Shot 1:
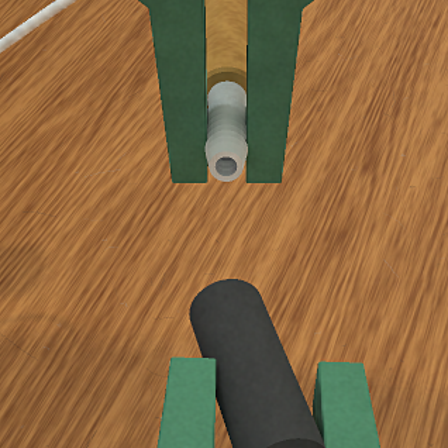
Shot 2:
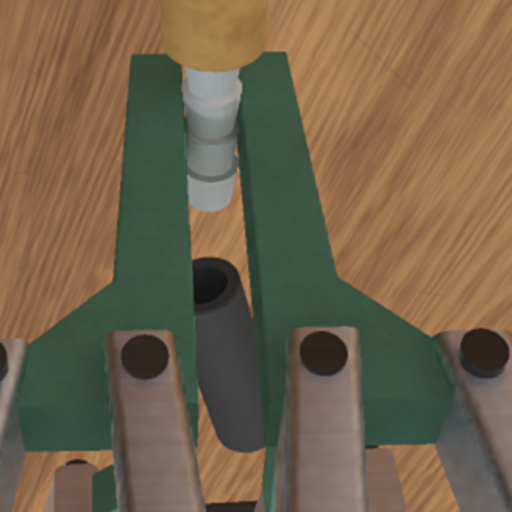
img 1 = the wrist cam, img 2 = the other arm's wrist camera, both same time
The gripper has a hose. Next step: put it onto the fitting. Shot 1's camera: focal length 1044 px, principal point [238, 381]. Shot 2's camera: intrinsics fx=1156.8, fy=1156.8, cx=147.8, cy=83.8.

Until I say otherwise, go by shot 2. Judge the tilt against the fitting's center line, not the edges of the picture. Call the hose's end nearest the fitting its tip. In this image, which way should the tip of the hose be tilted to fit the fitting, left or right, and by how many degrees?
Right, 14 degrees
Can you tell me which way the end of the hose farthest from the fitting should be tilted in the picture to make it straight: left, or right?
Left
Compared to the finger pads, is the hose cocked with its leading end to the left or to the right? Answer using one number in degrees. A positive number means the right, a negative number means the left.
-14
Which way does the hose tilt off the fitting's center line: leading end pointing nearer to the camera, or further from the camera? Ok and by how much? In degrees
1° nearer
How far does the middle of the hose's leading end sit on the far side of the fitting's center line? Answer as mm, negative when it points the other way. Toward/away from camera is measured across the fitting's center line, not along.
9
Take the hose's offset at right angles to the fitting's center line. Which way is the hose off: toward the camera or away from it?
Away from the camera, 9 mm.
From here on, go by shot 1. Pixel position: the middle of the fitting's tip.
[226, 166]
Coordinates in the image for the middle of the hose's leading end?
[225, 308]
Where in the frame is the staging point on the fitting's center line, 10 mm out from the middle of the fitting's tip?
[225, 199]
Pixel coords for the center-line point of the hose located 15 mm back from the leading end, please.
[250, 373]
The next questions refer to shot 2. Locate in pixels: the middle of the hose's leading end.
[202, 284]
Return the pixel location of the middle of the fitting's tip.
[208, 196]
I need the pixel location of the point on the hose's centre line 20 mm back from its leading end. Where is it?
[230, 369]
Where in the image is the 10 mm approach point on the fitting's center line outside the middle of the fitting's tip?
[207, 252]
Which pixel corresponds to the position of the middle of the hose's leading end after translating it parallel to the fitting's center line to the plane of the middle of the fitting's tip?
[205, 149]
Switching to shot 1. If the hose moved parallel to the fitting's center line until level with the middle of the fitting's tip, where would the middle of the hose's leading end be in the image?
[226, 214]
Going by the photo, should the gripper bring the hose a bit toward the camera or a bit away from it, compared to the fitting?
A bit toward the camera, 9 mm.
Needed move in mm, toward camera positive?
9 mm
